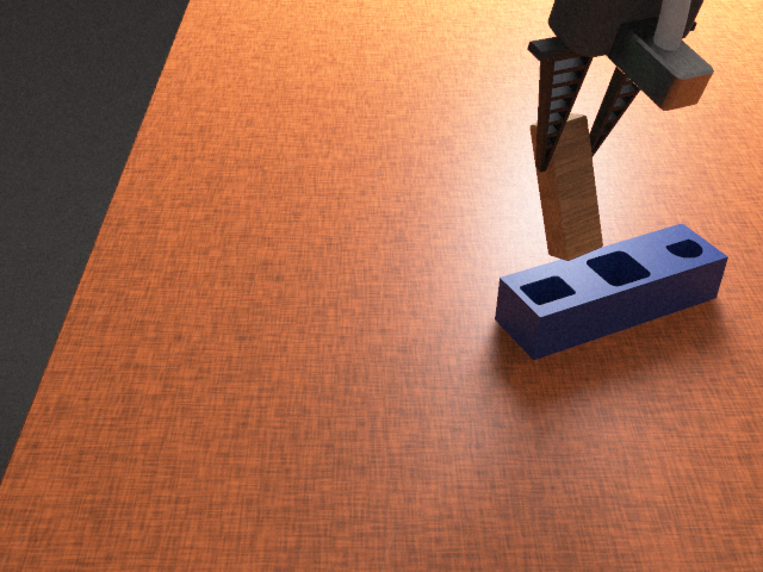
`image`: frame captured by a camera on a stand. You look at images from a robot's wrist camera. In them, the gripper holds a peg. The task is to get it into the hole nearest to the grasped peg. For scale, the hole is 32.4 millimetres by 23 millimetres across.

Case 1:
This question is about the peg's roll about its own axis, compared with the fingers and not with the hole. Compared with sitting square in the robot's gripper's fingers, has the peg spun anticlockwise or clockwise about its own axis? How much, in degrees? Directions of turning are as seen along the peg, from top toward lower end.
2 degrees clockwise

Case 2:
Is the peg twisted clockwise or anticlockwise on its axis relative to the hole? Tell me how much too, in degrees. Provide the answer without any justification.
3 degrees anticlockwise

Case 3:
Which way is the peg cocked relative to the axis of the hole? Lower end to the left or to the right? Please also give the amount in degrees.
16 degrees right

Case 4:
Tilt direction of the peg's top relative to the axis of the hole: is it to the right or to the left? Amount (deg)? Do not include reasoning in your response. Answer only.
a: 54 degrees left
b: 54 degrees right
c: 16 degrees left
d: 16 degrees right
c

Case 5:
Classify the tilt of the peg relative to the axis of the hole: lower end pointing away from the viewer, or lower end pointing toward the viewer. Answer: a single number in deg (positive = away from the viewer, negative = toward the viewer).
-12

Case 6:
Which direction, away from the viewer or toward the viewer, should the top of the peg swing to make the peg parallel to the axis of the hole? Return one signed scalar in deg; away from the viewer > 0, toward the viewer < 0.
-12

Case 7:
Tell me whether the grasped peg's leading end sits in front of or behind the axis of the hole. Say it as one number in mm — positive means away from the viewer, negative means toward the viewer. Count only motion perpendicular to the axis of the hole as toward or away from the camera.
4.1

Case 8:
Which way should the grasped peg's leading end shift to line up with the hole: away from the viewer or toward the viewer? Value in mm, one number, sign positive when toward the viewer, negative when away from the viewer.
4.1
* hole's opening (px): (547, 290)
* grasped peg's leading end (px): (575, 251)
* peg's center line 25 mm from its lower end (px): (571, 216)
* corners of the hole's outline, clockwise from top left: (518, 287), (557, 275), (576, 293), (537, 305)
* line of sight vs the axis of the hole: 54 degrees
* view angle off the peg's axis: 70 degrees
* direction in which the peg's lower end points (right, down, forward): [0.20, 0.92, 0.35]
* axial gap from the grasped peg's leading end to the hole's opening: 32.4 mm
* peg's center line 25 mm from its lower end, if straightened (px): (581, 219)
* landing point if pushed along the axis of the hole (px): (569, 289)
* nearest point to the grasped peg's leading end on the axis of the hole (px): (553, 251)
